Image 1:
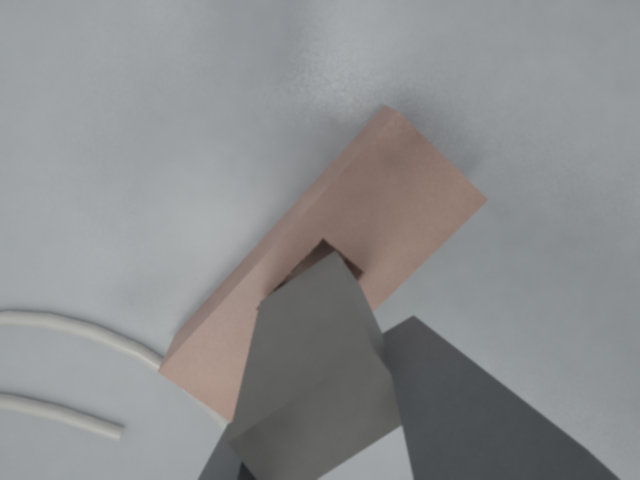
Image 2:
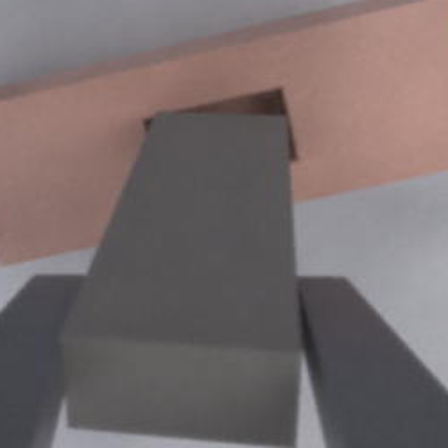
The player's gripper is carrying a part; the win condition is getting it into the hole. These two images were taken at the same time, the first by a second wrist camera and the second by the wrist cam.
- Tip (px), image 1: (310, 294)
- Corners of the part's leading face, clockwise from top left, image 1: (260, 301), (335, 250), (361, 286), (286, 336)
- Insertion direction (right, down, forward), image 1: [-0.04, -0.33, 0.94]
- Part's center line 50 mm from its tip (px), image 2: (199, 267)
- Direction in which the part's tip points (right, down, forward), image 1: [-0.04, -0.18, 0.98]
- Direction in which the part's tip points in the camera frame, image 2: [0.12, -0.33, 0.94]
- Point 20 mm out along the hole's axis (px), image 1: (311, 321)
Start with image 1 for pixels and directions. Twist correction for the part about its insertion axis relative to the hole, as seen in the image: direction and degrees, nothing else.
counterclockwise 14°
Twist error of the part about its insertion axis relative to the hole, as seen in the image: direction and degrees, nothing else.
clockwise 14°
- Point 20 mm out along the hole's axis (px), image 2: (223, 167)
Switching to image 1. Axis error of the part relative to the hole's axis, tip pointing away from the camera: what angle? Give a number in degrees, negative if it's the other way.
9
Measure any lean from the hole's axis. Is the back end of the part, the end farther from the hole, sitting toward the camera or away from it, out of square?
Toward the camera
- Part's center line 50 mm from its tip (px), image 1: (316, 359)
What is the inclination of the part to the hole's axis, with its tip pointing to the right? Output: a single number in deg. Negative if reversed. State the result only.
-1
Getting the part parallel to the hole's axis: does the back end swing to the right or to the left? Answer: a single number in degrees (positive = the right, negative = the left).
-1
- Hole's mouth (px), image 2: (221, 140)
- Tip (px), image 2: (220, 143)
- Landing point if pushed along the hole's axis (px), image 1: (310, 290)
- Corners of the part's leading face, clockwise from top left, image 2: (156, 111), (286, 115), (284, 175), (157, 169)
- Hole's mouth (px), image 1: (310, 291)
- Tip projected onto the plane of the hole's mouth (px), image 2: (220, 140)
